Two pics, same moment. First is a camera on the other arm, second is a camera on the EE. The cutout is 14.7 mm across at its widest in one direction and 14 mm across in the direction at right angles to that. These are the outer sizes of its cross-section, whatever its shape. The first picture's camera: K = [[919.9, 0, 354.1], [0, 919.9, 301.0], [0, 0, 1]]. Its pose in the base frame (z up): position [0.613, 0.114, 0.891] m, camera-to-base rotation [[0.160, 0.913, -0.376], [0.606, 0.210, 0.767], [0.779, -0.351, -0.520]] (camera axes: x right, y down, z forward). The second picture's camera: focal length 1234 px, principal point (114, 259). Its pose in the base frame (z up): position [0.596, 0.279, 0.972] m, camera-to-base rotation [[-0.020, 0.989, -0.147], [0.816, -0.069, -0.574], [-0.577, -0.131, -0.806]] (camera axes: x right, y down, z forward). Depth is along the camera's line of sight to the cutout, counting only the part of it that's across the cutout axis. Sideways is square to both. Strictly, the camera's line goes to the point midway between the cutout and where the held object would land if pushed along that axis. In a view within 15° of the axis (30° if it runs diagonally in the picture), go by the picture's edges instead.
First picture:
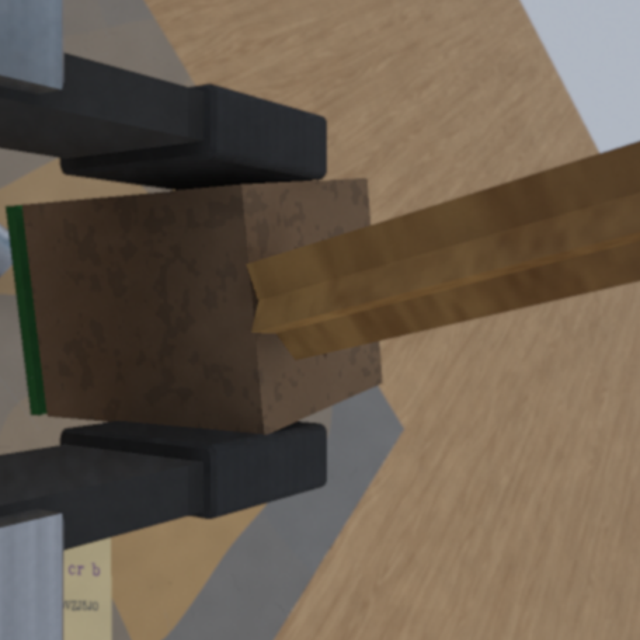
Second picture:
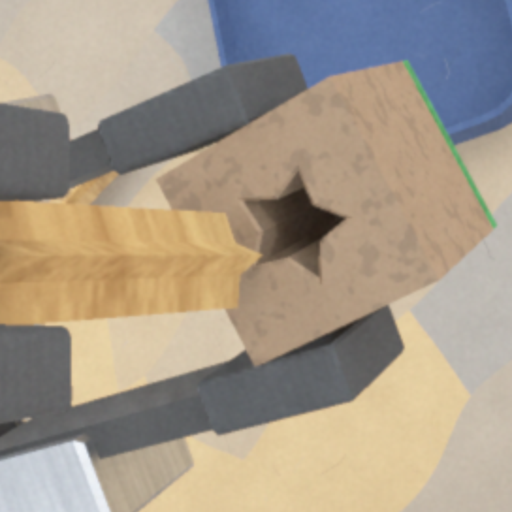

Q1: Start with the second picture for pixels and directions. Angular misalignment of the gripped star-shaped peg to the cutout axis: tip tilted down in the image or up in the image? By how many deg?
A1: Down, 12 degrees
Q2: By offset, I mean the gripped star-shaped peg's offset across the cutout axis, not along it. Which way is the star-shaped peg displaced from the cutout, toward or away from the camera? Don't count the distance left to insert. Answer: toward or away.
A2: away
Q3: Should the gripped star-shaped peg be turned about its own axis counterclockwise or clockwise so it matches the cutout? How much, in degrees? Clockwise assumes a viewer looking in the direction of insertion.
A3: Clockwise, 1 degree
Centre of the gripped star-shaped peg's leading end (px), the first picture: (277, 305)
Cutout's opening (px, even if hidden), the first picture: (320, 295)
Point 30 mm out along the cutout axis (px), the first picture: (540, 293)
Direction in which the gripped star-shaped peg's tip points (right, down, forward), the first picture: [-0.81, 0.21, 0.54]
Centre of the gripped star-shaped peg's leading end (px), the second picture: (219, 262)
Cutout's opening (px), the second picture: (290, 227)
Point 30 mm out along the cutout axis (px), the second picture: (204, 272)
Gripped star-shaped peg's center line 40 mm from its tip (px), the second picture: (48, 264)
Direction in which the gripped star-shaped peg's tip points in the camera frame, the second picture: [0.55, 0.00, 0.84]
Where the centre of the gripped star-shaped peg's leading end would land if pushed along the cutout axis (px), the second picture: (222, 260)
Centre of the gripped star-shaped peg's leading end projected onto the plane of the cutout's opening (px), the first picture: (269, 305)
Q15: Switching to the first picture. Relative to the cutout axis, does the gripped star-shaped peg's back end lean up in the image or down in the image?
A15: Up
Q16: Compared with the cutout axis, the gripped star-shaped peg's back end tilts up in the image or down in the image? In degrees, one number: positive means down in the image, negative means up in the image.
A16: -12
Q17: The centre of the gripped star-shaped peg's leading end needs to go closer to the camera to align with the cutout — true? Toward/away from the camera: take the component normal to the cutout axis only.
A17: No
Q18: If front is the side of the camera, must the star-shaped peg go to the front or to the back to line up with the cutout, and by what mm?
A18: To the back, 11.2 mm.
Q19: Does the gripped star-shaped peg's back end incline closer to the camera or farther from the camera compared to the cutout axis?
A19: Closer
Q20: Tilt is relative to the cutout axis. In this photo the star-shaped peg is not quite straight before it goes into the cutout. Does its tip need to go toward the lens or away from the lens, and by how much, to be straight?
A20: Toward the lens, 2°
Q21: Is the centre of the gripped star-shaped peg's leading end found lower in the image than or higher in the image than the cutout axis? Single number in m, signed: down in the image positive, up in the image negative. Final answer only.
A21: +0.0012
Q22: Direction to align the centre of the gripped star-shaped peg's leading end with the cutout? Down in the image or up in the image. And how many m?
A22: Up, 0.0012 m
